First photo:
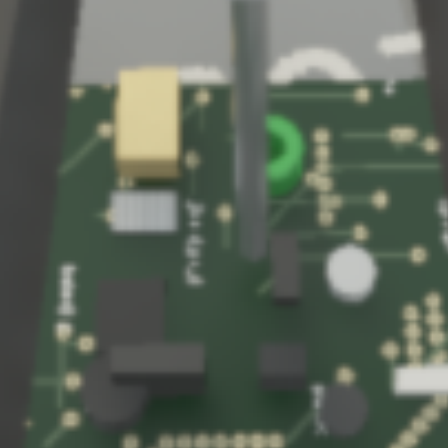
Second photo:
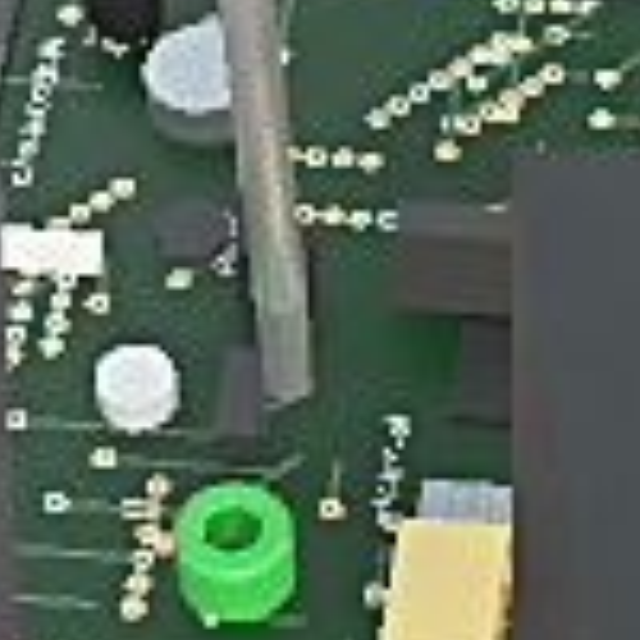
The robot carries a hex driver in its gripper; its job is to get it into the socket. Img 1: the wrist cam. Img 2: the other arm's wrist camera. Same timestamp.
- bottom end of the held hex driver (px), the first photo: [253, 247]
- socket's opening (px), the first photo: [270, 146]
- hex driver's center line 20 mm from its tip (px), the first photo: [251, 165]
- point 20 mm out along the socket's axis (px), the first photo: [270, 67]
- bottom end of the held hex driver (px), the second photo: [290, 383]
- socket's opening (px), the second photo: [231, 527]
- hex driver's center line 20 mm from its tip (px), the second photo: [269, 195]
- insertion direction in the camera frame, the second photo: [0.07, 0.63, 0.77]
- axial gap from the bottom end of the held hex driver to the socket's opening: 0.2 mm
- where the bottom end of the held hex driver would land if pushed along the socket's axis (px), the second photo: [290, 385]
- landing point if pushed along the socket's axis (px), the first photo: [253, 248]
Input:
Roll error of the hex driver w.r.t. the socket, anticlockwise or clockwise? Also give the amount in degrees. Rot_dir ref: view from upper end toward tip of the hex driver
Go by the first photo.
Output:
Can't tell exactly from this view: probably between 15 degrees clockwise and 20 degrees anticlockwise. I'd look again from closer, or from another side.
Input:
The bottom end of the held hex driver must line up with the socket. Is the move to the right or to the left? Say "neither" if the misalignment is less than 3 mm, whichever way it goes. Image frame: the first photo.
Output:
neither
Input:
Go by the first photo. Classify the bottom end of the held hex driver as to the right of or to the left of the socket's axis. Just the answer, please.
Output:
left
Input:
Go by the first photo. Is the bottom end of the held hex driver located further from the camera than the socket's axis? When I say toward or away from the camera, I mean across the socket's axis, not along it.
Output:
no
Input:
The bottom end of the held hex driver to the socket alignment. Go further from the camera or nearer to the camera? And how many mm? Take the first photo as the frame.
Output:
11.5 mm further
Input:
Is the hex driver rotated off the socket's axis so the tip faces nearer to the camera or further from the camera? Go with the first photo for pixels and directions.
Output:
nearer
